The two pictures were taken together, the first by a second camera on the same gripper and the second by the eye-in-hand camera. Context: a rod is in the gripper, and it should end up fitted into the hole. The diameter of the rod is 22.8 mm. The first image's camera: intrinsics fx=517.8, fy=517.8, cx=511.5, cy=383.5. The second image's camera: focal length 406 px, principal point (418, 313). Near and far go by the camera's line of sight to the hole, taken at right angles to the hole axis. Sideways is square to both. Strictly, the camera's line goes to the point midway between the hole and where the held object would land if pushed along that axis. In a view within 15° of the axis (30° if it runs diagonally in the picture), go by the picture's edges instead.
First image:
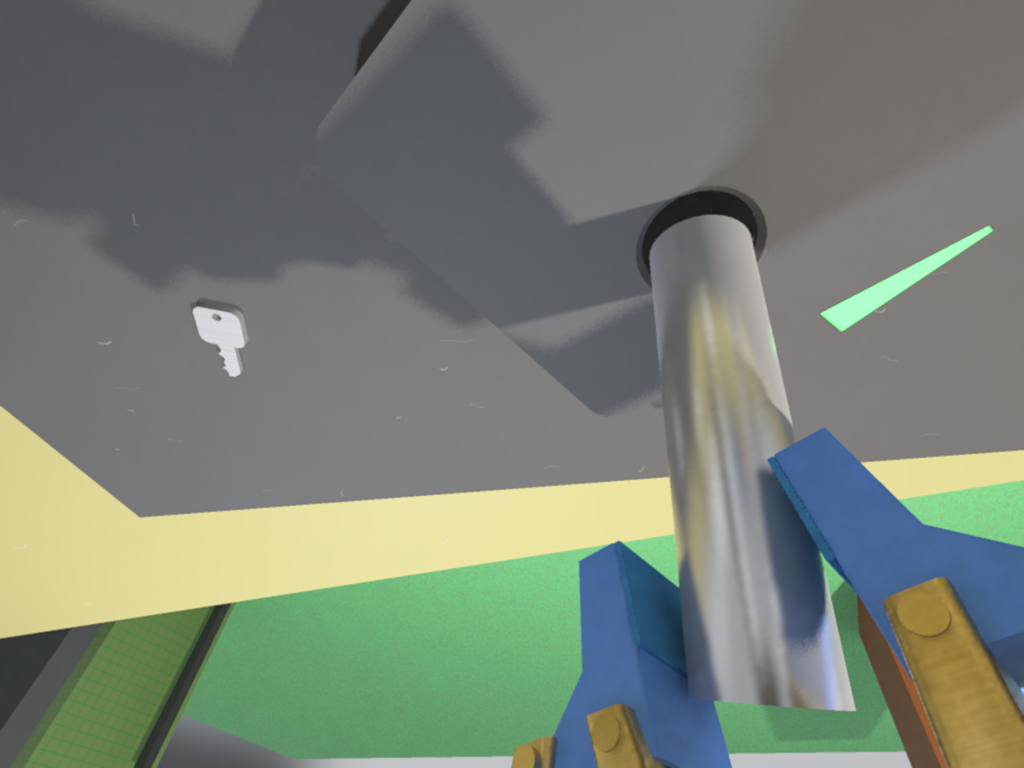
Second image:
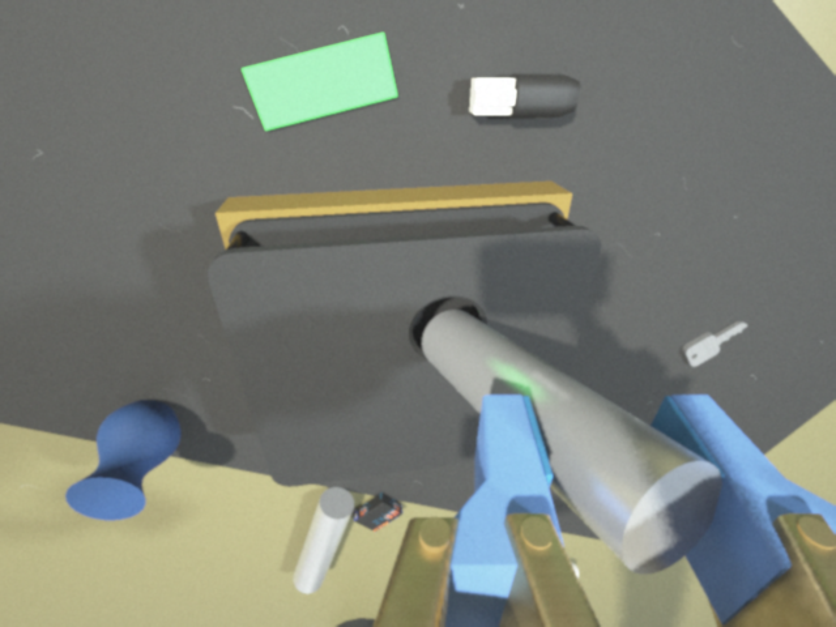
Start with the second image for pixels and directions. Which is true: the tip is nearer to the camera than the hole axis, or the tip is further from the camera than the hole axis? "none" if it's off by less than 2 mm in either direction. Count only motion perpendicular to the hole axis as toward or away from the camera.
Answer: none
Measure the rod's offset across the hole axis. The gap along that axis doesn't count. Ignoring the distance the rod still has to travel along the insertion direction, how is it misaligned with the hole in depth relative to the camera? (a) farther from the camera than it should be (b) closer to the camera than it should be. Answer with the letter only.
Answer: a
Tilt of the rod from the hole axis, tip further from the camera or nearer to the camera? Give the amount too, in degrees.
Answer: further, 9.6°
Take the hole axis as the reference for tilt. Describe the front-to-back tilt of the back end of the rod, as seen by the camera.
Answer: Leaning toward the camera
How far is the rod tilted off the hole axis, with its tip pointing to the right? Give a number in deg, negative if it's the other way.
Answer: -15.6
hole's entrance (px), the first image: (699, 247)
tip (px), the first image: (699, 251)
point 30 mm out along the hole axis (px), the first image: (726, 319)
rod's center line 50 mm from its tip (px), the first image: (729, 448)
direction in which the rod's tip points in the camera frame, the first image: [0.06, -0.87, 0.48]
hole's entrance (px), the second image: (448, 330)
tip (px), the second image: (450, 339)
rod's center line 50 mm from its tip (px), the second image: (530, 403)
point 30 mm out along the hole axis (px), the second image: (468, 383)
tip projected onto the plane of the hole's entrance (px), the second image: (448, 333)
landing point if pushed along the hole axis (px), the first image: (696, 244)
